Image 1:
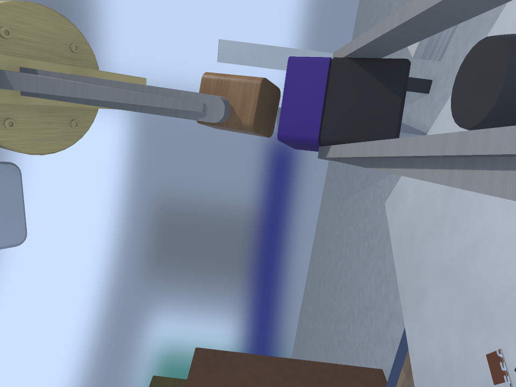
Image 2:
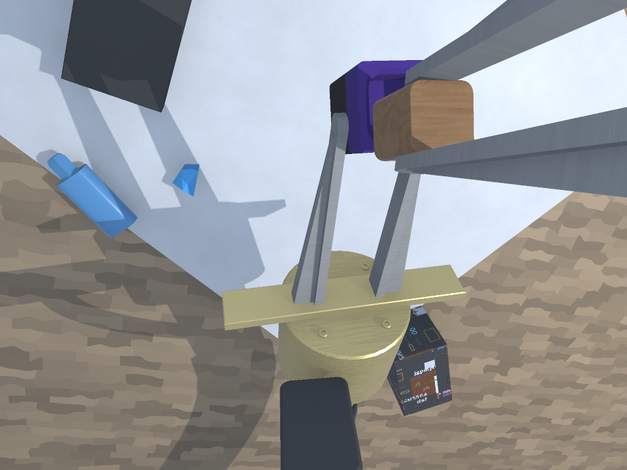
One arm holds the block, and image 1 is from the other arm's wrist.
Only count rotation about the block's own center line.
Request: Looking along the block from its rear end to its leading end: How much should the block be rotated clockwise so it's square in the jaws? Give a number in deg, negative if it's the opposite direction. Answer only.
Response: 9
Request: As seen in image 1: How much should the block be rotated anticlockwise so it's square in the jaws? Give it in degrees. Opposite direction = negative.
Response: 9
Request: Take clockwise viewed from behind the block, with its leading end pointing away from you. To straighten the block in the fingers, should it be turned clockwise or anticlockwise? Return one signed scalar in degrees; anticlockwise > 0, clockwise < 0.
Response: -9
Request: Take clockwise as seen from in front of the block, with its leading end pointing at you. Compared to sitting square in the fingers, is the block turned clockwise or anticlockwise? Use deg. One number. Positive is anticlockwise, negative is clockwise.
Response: -9
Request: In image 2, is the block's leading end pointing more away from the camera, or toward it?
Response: away
